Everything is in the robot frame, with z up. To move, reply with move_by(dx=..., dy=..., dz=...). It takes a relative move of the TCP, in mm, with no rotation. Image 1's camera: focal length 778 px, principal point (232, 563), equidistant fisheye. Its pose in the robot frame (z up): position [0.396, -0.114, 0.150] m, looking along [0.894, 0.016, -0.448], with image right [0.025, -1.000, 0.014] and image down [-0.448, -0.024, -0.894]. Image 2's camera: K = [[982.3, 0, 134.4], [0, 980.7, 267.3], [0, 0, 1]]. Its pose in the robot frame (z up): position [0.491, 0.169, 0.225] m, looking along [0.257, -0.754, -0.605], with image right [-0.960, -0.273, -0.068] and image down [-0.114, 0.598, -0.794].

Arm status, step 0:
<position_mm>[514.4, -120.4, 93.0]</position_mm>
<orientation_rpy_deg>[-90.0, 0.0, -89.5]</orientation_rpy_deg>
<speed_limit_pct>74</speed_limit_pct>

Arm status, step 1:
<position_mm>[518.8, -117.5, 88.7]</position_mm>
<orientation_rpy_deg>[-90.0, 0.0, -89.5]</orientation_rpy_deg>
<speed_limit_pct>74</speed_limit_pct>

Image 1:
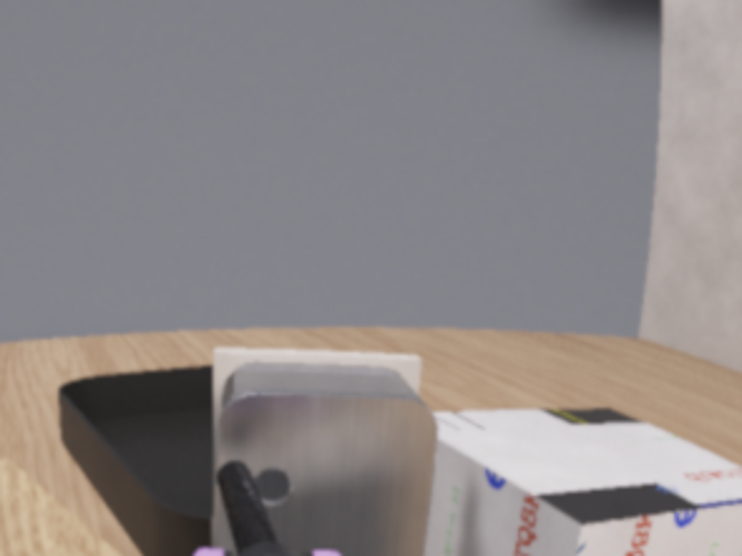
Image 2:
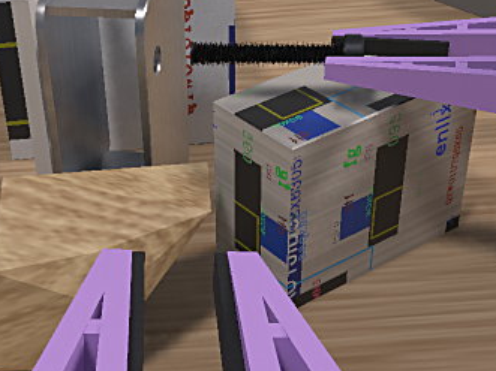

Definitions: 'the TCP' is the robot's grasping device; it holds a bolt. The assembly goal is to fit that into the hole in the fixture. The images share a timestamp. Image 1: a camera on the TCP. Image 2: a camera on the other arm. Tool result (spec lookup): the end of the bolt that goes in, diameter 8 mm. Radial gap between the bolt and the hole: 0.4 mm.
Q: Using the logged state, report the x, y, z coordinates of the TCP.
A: [518.8, -117.5, 88.7]
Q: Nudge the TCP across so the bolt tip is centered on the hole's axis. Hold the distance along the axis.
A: move_by(dx=0.1, dy=-9.5, dz=-7.6)
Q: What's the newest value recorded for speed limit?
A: 74%
